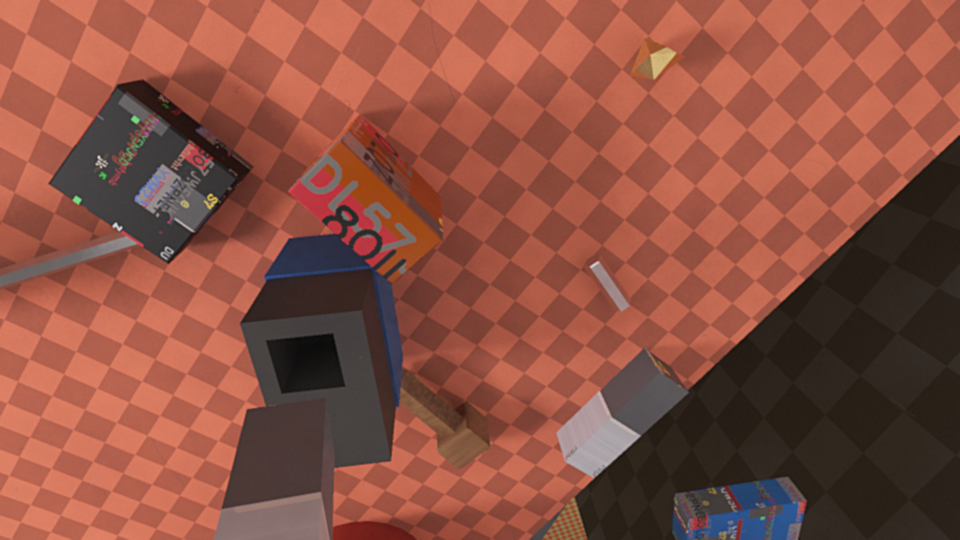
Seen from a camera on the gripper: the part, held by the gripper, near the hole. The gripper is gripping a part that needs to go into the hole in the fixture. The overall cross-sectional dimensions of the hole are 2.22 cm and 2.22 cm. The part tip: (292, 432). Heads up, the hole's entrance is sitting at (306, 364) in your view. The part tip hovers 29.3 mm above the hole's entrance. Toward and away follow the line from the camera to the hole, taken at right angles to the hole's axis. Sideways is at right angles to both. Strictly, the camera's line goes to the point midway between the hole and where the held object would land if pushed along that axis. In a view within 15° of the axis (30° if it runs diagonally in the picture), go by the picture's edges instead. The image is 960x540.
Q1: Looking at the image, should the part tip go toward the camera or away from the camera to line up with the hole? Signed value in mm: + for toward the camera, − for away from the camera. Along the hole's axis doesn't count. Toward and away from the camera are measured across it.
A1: 2

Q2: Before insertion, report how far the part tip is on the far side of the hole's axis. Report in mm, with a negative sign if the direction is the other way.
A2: 2

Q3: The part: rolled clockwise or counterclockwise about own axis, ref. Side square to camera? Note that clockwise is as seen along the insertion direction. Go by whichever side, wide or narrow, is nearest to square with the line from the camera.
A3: counterclockwise

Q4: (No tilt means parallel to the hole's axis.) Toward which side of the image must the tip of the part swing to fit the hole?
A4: Right

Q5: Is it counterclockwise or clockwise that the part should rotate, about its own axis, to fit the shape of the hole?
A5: counterclockwise

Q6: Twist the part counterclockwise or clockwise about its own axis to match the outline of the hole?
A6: counterclockwise

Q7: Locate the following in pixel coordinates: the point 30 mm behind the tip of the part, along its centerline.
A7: (281, 517)

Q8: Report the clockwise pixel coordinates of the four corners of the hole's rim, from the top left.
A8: (265, 340), (333, 333), (345, 386), (281, 393)

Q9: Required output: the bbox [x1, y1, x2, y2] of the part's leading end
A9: [246, 397, 334, 465]

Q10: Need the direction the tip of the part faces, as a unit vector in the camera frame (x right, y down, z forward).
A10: [-0.22, -0.42, 0.88]

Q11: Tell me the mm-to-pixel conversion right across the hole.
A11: 3.0

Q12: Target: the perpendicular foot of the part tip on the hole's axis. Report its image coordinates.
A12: (285, 423)

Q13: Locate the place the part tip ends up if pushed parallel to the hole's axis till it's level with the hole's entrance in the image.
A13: (312, 371)
